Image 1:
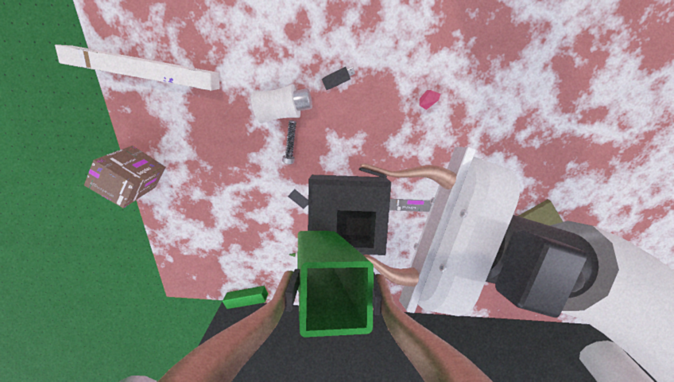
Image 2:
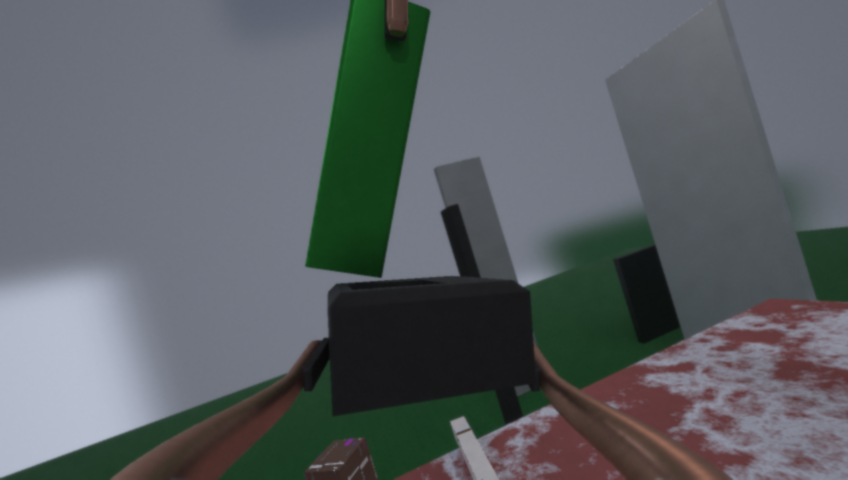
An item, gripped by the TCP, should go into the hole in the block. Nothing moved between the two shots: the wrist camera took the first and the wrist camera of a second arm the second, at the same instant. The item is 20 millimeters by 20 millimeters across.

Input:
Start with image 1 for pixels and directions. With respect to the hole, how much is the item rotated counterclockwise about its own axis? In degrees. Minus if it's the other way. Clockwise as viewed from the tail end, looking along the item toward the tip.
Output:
0
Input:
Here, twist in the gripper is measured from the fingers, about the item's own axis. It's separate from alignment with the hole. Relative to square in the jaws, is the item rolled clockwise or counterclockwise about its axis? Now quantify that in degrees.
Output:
Counterclockwise, 1 degree
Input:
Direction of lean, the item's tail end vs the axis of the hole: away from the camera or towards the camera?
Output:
Towards
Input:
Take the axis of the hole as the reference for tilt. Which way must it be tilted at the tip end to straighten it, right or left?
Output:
right
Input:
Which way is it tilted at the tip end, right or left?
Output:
left
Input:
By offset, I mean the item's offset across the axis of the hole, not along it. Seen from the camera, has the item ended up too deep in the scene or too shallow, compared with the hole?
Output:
Too deep
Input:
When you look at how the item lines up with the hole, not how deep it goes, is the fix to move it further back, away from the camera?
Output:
No
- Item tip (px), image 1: (316, 250)
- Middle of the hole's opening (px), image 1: (355, 229)
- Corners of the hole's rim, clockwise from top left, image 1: (337, 210), (376, 211), (373, 248), (335, 246)
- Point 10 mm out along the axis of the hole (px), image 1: (356, 235)
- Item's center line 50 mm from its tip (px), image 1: (328, 277)
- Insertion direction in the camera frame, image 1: [0.01, -0.21, 0.98]
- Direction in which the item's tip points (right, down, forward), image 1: [-0.15, -0.01, 0.99]
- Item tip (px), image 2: (343, 266)
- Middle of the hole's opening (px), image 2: (393, 284)
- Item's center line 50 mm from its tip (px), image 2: (374, 90)
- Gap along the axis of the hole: 4.7 mm
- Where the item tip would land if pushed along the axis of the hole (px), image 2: (344, 283)
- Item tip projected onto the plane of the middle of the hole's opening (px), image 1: (317, 246)
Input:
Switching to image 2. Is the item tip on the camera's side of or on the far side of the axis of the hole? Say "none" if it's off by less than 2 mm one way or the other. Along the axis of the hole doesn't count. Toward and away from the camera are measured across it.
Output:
Far side
